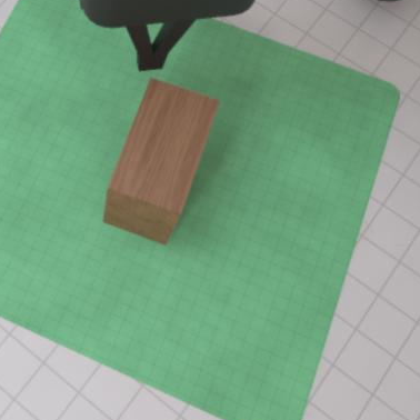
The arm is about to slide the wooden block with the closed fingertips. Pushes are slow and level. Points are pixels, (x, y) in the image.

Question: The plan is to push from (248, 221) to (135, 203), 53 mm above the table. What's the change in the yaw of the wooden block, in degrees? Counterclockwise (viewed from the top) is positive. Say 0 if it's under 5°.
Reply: -37
